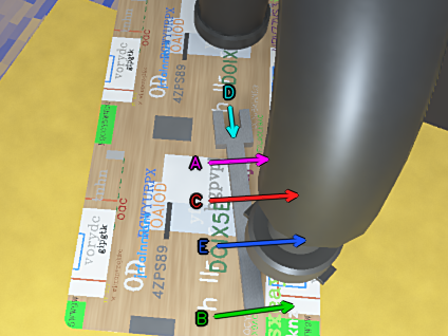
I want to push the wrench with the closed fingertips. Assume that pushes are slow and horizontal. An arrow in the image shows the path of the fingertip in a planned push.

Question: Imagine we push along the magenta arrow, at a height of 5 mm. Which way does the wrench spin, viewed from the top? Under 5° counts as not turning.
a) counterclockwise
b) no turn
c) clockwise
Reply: c
